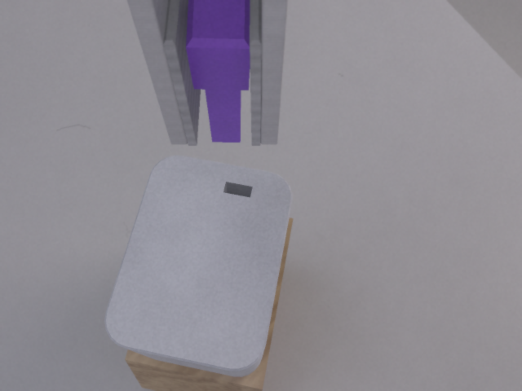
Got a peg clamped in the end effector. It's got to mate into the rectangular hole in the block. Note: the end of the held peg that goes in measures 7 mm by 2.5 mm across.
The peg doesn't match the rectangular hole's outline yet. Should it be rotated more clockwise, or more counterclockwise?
It should be rotated more clockwise.
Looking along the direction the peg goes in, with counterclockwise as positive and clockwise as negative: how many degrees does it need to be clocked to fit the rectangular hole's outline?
-11°
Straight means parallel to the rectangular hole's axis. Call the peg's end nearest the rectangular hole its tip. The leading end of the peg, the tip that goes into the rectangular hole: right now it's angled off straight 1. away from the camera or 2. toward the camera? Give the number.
1
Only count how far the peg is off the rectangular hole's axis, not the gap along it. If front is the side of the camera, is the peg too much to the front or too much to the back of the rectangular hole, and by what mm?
Too much to the back, 4.3 mm.
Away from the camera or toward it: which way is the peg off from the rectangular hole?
away
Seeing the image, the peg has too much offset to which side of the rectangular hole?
The left
